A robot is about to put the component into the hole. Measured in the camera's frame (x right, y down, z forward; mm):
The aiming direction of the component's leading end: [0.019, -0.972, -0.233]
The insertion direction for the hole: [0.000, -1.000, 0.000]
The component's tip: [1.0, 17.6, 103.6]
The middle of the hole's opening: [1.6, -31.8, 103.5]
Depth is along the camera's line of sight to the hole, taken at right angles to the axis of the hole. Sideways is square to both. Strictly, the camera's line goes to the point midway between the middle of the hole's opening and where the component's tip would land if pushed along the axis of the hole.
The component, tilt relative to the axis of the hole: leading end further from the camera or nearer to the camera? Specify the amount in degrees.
13.4° nearer
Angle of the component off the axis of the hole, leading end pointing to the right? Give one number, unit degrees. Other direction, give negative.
1.2
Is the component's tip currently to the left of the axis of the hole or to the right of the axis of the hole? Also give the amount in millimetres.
0.6 mm left
